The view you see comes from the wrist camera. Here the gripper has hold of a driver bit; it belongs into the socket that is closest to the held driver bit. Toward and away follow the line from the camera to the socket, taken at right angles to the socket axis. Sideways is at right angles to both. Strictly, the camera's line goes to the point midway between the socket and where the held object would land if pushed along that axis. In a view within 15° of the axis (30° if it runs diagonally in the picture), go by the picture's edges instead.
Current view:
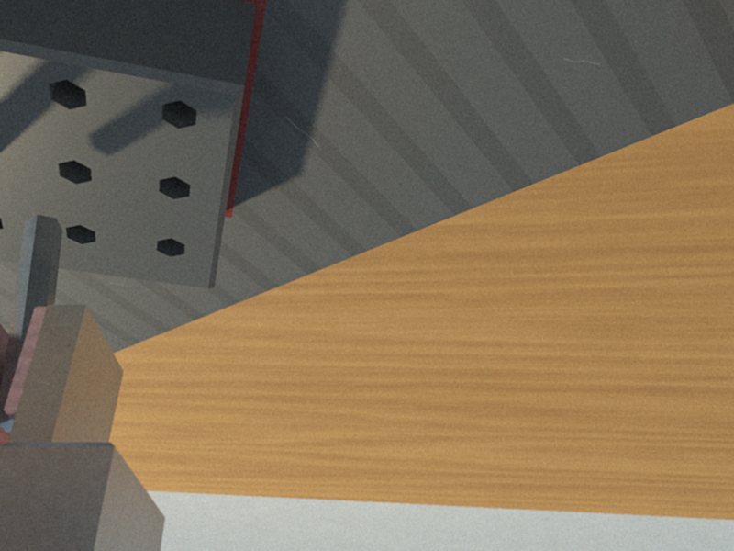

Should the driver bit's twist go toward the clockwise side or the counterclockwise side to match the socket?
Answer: clockwise

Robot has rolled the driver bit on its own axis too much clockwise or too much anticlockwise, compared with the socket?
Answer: anticlockwise

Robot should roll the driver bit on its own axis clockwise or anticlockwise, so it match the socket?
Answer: clockwise

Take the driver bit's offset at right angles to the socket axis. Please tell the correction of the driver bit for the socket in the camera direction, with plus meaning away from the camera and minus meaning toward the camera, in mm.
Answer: -3.2 mm

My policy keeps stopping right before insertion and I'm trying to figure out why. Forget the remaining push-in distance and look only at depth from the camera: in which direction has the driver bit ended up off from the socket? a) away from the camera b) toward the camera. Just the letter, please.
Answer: a

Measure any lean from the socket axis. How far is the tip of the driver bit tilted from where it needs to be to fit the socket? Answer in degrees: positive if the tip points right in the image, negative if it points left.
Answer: -8°

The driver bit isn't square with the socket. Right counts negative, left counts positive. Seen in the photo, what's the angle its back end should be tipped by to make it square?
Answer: 8°

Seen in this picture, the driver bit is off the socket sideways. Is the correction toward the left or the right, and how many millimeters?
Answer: Toward the right, 2.6 mm

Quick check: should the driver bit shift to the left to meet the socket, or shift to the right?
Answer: It should shift to the right.

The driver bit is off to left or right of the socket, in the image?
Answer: Left
